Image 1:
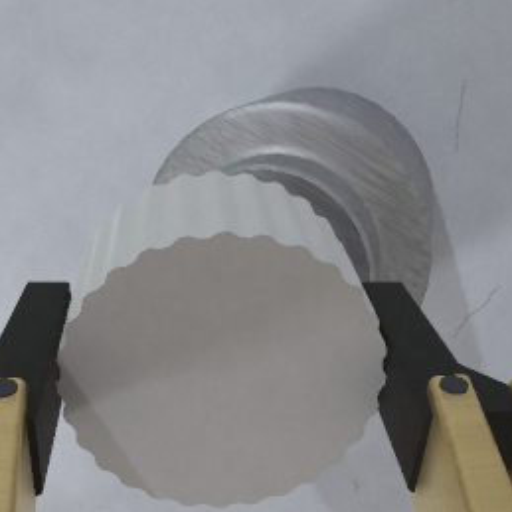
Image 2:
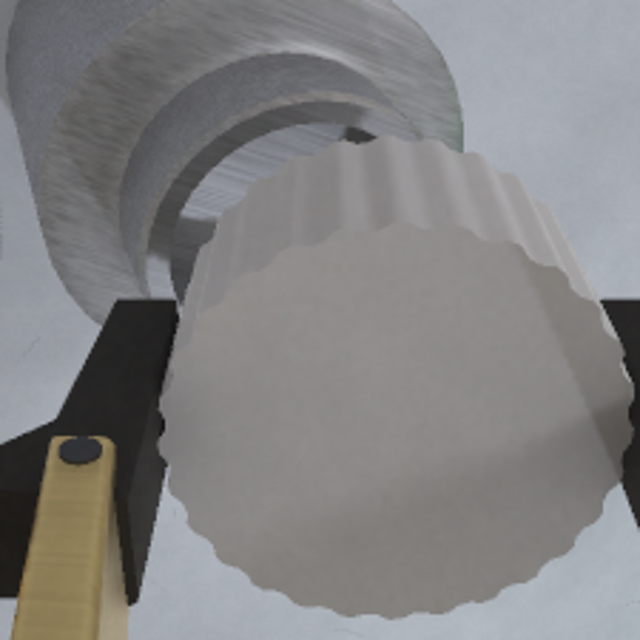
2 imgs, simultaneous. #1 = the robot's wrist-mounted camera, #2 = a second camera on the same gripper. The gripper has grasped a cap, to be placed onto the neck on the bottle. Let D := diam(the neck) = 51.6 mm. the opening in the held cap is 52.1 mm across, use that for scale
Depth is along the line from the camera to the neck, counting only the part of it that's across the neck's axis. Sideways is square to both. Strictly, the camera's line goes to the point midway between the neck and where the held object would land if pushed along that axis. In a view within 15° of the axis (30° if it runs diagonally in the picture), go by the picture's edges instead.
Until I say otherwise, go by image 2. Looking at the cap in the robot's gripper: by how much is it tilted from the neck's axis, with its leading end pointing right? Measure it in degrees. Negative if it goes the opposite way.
13

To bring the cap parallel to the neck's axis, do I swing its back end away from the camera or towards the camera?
away

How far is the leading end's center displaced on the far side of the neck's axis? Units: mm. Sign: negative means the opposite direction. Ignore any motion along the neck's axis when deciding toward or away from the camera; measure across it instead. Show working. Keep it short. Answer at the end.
Image 2: leading end at (386, 327), neck at (301, 246)
Image 1: leading end at (214, 304), neck at (262, 275)
Let g be the gap along the axis, d the offset away from image 2's camera, and s the offset to the right in image 2
s ≈ 3.9 mm
In image 2 it looks 16.2 mm out along the axis: 0.6 g + 0.8 d - 0.02 s = 16.2
In image 1 it looks 10.6 mm out along the axis: 0.37 g - 0.44 d + 0.82 s = 10.6
Solving: g = 23.4 mm, d = 2.8 mm
Answer: 2.8
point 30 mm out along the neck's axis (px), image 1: (227, 320)
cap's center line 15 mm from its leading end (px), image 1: (218, 342)
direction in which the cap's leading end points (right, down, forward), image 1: [0.03, -0.39, 0.92]
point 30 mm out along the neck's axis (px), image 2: (372, 357)
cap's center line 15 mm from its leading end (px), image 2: (392, 381)
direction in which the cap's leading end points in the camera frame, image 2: [0.03, -0.39, 0.92]
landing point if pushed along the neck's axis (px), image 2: (329, 243)
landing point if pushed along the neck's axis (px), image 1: (243, 271)

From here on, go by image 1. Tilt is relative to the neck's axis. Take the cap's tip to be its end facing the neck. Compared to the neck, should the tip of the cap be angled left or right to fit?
Right.

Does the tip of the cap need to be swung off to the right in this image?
Yes.
